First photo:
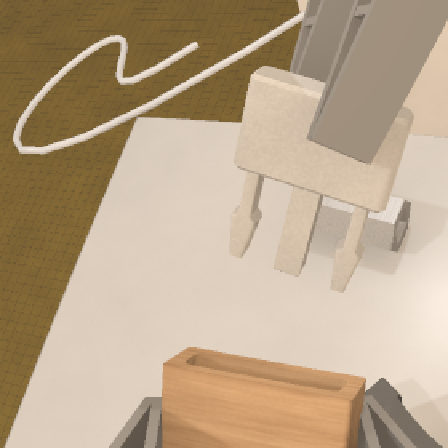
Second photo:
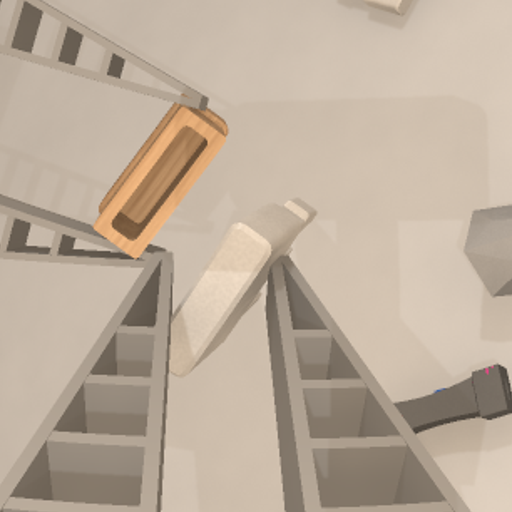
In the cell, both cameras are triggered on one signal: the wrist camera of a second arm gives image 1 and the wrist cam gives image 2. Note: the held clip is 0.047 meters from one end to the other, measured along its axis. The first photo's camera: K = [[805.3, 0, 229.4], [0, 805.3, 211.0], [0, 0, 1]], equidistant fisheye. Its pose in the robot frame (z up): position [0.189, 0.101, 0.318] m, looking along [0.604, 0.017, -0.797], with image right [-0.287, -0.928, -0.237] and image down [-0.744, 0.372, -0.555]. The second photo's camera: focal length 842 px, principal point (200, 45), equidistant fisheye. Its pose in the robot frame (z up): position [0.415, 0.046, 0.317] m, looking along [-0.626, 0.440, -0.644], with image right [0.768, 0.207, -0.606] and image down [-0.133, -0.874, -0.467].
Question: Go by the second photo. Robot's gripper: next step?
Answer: Swing the held clip's rear end 22 degrees to the right, pivoting on its leading end. Turn it 4 degrees clockwise, as seen from its rear end. Shift the held clip 29.9 mm to the left and 14.6 mm toward the top of the picture. Then push it straight in.
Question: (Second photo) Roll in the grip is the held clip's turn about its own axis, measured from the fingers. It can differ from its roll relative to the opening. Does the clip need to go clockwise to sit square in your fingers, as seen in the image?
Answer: No
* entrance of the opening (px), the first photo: (265, 372)
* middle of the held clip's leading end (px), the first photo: (288, 267)
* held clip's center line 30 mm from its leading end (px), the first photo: (316, 159)
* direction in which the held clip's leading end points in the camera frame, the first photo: [-0.18, 0.85, 0.49]
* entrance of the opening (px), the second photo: (159, 183)
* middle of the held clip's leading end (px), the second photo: (276, 250)
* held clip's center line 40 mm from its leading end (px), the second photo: (219, 295)
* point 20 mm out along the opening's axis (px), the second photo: (155, 196)
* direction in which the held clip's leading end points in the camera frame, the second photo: [0.38, -0.01, 0.93]
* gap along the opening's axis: 16.2 mm
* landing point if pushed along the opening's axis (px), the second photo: (270, 236)
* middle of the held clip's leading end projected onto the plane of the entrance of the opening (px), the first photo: (283, 329)
